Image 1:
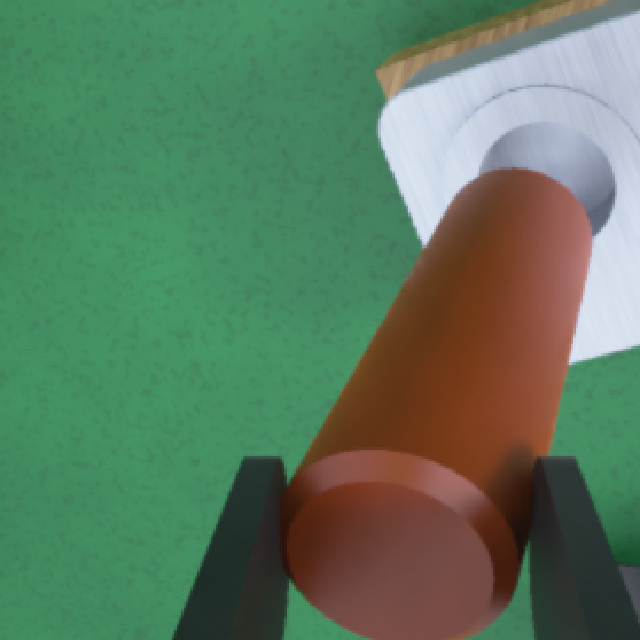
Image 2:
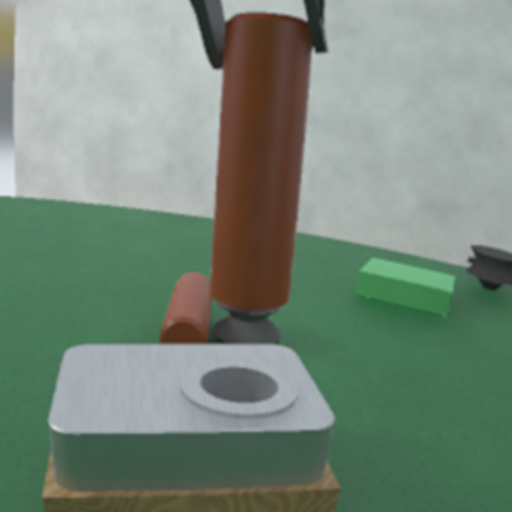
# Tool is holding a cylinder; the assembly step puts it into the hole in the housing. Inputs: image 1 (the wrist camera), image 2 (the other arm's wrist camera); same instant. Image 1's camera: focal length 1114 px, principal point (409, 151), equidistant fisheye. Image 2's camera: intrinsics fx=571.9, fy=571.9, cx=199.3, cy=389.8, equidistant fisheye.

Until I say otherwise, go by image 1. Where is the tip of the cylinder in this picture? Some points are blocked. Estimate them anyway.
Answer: (518, 235)
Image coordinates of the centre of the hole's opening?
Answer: (546, 189)
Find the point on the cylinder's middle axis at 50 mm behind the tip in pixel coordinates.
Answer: (453, 405)
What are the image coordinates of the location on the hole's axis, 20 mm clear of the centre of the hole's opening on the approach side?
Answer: (531, 231)
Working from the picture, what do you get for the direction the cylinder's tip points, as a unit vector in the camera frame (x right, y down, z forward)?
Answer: [0.23, -0.30, 0.92]
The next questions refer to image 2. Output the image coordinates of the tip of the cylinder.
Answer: (248, 301)
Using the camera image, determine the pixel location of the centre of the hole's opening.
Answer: (239, 383)
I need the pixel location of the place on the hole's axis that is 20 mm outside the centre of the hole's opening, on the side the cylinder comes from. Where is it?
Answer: (244, 323)
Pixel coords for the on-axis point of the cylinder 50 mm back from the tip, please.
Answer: (262, 123)
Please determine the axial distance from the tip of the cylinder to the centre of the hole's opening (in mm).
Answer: 28 mm
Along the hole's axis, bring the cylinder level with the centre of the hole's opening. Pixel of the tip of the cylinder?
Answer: (240, 387)
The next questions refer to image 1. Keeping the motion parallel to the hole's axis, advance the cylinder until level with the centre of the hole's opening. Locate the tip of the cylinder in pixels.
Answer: (540, 175)
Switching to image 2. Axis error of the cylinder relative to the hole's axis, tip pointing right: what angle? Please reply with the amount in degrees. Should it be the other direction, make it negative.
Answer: 0
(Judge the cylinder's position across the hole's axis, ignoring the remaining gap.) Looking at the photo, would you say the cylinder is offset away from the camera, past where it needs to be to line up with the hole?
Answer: No
